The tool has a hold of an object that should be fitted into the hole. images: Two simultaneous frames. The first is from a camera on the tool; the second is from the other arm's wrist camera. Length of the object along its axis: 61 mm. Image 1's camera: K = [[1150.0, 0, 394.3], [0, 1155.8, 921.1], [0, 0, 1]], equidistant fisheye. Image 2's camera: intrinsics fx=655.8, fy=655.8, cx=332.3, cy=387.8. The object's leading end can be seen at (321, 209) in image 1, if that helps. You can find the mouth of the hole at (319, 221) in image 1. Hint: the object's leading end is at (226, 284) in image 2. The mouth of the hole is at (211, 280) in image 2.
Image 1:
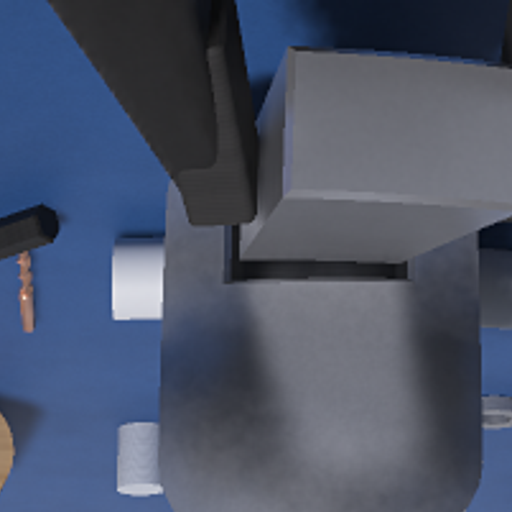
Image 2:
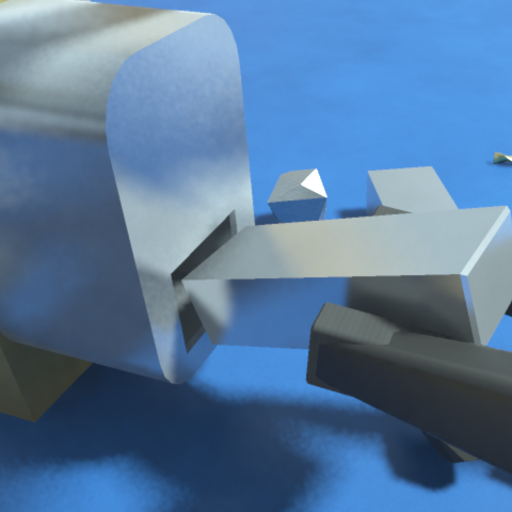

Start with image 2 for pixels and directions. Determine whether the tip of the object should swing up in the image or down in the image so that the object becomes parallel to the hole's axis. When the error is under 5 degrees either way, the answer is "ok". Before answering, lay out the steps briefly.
Tip at (226, 284)
50 mm back along its center line: (435, 280)
If it were straight, that would be at (450, 332)
The difference has a component of 44.5 px up in the image
At about 5.33 px/mm, that's 44.5 / 5.33 = 8.3 mm
Its rear end leans asin(8.3 / 50) = 10° that way, so its tip points down in the image
Answer: Up
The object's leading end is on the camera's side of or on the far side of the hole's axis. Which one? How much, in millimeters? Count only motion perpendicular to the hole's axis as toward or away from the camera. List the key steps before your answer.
Image 2: tip at (226, 284), hole at (211, 280)
Image 1: tip at (321, 209), hole at (319, 221)
Let g be the gap along the axis, d the offset away from image 2's camera, and s the offset downward in image 2
s ≈ 0.1 mm
In image 2 it looks 3.4 mm out along the axis: 0.89 g + 0.45 d = 3.4
In image 1 it looks 0.2 mm across the axis (right is positive): -0.79 d + 0.62 s = 0.2
Solving: g = 3.9 mm, d = -0.2 mm
Answer: Camera's side, 0.2 mm
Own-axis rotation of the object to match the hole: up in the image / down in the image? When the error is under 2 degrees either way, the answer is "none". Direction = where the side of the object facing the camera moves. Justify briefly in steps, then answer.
Across its tip, its midline runs from (213, 255) to (238, 311)
Matched to the hole, that would run from (213, 255) to (238, 311)
So it's rolled about 0°
Answer: none
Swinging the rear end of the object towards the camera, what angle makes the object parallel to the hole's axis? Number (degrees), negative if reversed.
-18
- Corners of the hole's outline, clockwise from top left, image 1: (233, 171), (406, 170), (408, 276), (230, 277)
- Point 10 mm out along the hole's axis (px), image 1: (319, 191)
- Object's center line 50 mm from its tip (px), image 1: (385, 146)
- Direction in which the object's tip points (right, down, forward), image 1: [-0.20, -0.45, 0.87]
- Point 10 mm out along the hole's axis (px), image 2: (252, 288)
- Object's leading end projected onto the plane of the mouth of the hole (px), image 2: (210, 280)
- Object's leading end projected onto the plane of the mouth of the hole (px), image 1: (321, 221)
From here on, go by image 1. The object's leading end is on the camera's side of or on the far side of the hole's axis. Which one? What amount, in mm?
0.0 mm
